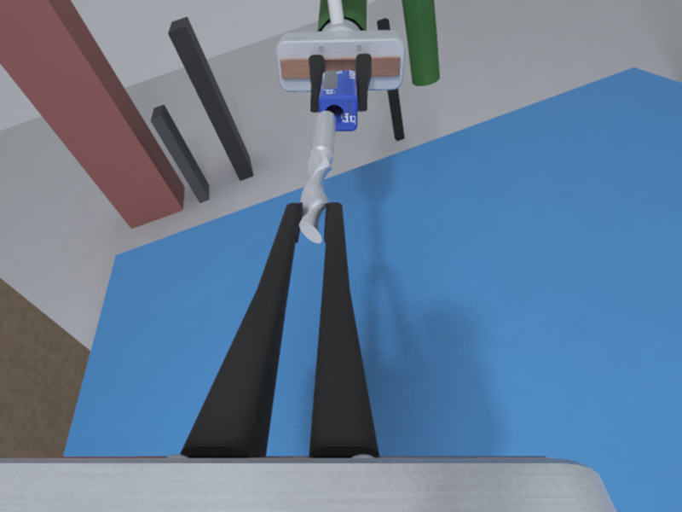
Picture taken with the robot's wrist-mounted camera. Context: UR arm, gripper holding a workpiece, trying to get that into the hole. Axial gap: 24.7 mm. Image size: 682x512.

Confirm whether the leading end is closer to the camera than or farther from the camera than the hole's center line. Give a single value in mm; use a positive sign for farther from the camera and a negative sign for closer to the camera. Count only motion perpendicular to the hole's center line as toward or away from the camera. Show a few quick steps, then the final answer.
Leading end at (326, 120), hole at (334, 114)
Gap along the axis ≈ 24.7 mm
Pushed straight in, it lands at (327, 106)
Its miss has a component of 7.1 px closer to the camera
Scale that way ≈ 1.48 px/mm
Offset = 7.1 / 1.48 = 4.8 mm
Answer: -4.8
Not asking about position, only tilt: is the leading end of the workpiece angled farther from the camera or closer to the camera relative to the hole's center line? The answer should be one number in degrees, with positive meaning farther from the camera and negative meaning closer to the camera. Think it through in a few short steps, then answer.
If it were straight, the workpiece would be seen about 20° from end-on
It's seen about 21° from end-on
Its rear end leans 21 - 20 = 1° farther from the camera, so its leading end points closer to the camera
Answer: -1
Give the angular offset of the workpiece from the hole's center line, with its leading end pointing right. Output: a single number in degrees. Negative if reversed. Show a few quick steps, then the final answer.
Leading end at (326, 120)
50 mm back along its center line: (321, 156)
If it were straight, that would be at (322, 154)
The difference has a component of 1.3 px left
At about 1.89 px/mm, that's 1.3 / 1.89 = 0.7 mm
Its rear end leans asin(0.7 / 50) = 1° that way, so its leading end points right
Answer: +1
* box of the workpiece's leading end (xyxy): [318, 112, 334, 128]
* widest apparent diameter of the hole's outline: 20 px
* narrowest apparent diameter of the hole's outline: 20 px
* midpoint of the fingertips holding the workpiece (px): (314, 205)
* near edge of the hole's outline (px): (335, 104)
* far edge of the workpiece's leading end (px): (325, 128)
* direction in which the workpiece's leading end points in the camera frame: [0.03, -0.65, 0.76]
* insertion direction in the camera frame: [0.01, -0.64, 0.77]
